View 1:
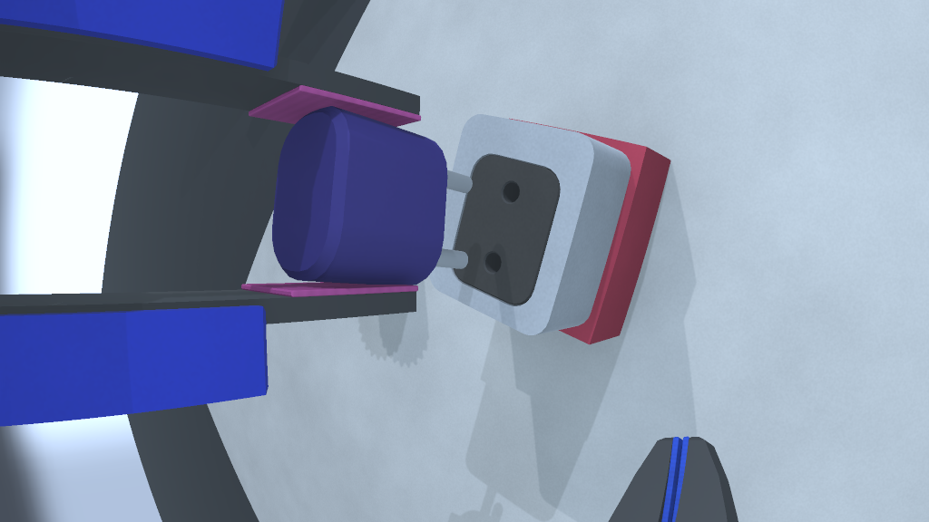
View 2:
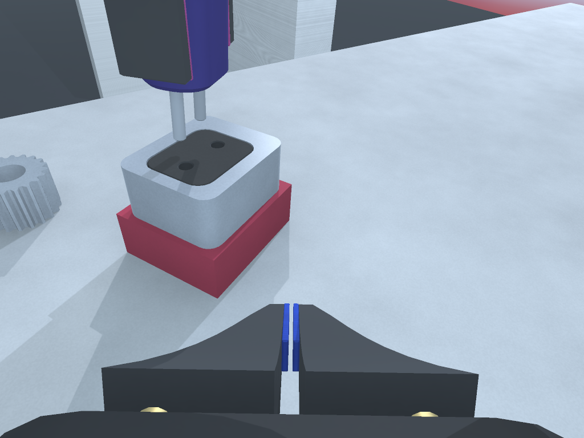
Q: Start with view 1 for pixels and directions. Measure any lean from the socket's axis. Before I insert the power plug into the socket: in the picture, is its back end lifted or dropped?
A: Lifted
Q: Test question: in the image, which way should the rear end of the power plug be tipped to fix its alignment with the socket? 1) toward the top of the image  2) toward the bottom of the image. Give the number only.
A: 2
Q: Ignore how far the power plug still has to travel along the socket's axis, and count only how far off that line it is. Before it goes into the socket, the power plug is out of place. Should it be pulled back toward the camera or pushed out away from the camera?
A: Pulled back
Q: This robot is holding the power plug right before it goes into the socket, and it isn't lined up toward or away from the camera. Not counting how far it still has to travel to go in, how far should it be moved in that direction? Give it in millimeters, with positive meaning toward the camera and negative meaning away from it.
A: +4 mm
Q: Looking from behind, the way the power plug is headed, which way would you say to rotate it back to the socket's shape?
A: Clockwise.
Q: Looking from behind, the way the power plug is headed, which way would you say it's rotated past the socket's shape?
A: Counterclockwise.
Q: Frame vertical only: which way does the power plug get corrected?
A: Toward the bottom
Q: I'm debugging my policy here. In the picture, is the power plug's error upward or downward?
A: Upward
